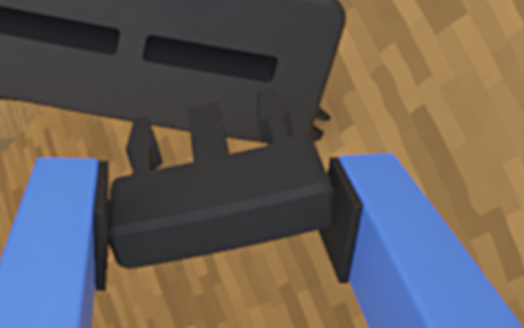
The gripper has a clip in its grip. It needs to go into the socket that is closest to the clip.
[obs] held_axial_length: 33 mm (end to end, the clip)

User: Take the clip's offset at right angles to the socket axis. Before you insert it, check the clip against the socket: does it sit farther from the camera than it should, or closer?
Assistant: Closer

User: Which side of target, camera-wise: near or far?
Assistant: Near.

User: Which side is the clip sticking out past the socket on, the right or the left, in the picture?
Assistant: left

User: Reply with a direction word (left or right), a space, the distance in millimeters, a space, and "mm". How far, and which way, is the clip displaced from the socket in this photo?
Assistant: left 2.6 mm

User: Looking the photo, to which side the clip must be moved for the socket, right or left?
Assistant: Right

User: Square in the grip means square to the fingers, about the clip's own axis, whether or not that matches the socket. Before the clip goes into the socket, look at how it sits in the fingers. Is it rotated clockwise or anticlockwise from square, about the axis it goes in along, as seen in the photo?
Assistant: It's rotated anticlockwise from square.

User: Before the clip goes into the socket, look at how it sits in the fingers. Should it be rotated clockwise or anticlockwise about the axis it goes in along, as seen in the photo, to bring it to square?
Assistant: It should be rotated clockwise.

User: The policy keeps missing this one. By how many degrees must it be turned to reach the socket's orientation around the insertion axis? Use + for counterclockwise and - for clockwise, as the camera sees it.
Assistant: -25°
